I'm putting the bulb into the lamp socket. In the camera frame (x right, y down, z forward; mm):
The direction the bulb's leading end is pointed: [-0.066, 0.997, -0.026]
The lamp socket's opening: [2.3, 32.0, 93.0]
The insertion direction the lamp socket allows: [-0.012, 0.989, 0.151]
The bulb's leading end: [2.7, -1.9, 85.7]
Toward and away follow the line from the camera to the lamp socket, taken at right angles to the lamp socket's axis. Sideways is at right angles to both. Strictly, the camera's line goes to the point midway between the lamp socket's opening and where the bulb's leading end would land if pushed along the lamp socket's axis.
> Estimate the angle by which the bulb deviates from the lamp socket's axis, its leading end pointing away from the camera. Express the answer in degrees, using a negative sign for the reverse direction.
-10

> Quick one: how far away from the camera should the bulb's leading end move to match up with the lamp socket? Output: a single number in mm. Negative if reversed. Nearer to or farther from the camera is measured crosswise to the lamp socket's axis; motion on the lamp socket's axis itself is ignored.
2.2

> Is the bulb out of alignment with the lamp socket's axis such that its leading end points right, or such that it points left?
left
